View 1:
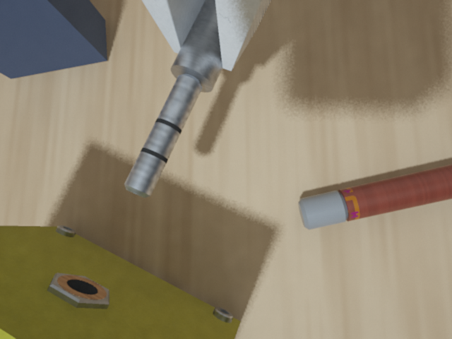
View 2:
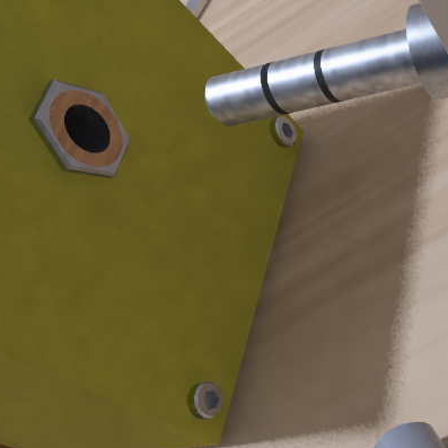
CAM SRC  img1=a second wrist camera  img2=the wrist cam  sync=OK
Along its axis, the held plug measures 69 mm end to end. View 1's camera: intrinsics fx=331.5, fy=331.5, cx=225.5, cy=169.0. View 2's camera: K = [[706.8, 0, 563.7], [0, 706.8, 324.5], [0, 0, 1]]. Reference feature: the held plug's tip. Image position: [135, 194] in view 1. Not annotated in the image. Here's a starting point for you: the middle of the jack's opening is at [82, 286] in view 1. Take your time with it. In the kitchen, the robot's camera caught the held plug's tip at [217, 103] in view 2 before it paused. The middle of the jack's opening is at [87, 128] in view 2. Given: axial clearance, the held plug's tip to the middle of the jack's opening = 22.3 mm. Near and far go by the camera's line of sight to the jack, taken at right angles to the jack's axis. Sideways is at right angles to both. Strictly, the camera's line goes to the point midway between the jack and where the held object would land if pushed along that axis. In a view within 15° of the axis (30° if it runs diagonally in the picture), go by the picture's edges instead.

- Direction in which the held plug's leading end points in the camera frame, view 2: [-0.96, 0.13, 0.24]
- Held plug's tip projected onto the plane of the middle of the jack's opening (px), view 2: [92, 140]
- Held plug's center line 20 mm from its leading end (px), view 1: [173, 115]
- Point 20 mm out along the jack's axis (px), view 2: [198, 95]
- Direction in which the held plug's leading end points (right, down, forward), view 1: [-0.40, 0.90, -0.19]
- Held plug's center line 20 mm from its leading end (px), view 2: [353, 70]
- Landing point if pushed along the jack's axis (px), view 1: [89, 288]
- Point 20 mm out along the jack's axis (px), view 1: [124, 201]
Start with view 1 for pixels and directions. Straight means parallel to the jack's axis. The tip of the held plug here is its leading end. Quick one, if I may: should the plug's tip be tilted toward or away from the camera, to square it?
Away
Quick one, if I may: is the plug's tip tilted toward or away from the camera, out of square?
Toward
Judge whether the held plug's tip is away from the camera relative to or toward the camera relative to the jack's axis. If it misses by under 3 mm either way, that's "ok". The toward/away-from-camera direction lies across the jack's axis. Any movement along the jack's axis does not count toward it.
ok
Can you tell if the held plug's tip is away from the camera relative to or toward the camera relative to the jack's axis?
Away
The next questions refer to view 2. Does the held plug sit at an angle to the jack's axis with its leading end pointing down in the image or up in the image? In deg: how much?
Up, 3 deg
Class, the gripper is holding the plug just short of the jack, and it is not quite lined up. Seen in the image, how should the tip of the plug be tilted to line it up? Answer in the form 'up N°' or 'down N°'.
down 3°
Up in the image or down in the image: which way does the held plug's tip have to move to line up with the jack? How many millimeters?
Up, 2 mm
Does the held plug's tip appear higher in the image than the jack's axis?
No
